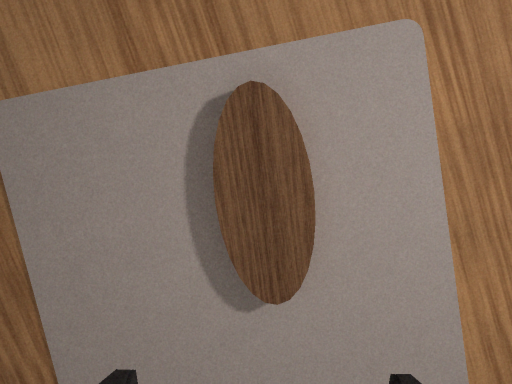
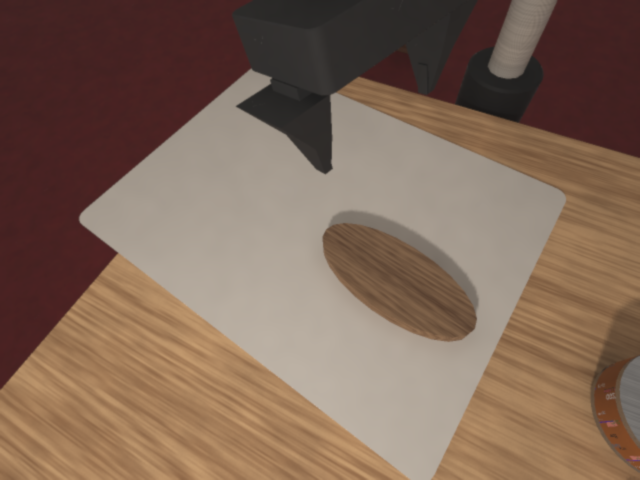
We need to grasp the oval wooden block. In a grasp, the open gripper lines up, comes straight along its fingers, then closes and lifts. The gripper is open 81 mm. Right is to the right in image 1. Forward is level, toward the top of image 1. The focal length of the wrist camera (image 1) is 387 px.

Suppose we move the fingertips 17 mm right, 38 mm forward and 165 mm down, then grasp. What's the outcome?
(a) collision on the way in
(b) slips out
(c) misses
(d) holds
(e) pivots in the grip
a
